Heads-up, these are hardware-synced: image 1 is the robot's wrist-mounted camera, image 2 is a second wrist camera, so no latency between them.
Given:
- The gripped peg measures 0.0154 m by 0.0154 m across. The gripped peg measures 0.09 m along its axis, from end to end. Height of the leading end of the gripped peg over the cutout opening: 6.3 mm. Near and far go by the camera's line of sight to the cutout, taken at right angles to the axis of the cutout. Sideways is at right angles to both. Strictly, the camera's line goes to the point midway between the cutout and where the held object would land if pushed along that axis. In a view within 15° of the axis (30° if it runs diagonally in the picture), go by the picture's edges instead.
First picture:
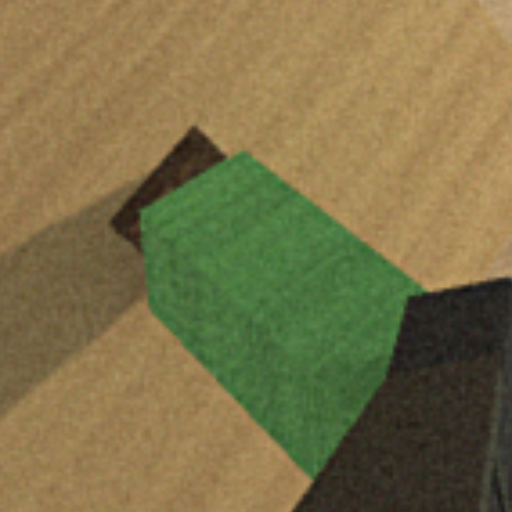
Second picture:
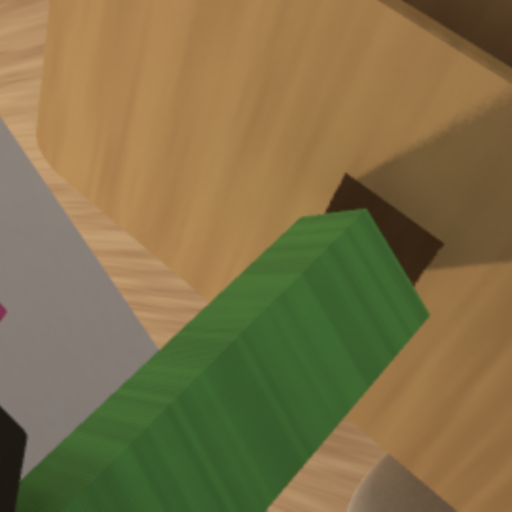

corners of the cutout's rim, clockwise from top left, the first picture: x=194, y=123, x=255, y=183, x=176, y=283, x=106, y=223
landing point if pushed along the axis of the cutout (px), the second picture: x=381, y=229
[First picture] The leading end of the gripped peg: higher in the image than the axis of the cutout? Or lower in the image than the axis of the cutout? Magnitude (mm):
lower, 1.3 mm
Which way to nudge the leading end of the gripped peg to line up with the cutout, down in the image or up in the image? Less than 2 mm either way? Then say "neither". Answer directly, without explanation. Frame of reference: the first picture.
neither
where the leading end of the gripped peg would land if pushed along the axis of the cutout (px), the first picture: x=177, y=210
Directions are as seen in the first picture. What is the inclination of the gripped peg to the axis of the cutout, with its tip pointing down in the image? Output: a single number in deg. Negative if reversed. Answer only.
-2
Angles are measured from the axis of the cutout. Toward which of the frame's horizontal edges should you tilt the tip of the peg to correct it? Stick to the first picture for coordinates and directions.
Toward the bottom edge
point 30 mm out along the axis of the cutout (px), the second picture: x=272, y=414
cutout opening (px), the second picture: x=378, y=233
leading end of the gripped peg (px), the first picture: x=197, y=226
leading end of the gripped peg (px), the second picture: x=362, y=263
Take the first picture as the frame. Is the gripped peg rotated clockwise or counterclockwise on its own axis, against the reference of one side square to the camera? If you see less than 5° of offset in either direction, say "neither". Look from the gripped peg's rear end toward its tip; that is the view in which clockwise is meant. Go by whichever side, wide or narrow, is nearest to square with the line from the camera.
clockwise
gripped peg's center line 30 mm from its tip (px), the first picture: x=333, y=348
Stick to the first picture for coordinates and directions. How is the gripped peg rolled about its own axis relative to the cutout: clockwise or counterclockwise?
clockwise
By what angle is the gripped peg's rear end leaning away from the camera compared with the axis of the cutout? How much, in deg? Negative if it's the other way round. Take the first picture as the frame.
11
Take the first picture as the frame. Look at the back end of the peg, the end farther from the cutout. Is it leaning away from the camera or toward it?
Away
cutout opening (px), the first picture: x=185, y=202
